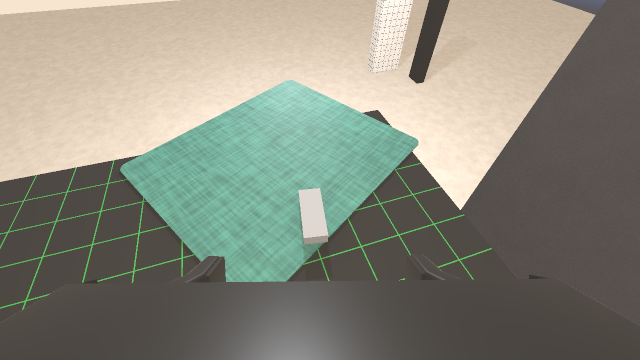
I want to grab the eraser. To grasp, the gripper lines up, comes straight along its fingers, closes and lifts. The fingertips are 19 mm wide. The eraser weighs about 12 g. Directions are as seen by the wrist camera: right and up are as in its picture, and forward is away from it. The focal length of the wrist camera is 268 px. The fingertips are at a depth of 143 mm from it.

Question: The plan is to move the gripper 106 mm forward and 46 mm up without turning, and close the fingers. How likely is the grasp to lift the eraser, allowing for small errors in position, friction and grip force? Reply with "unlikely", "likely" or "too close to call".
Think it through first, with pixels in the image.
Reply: Open fingertips: (266, 183) and (369, 183)
Their height above the table: 35 mm
Way in: clear.
Between the pads: nothing. They close 21 mm to the side of it.
Answer: unlikely
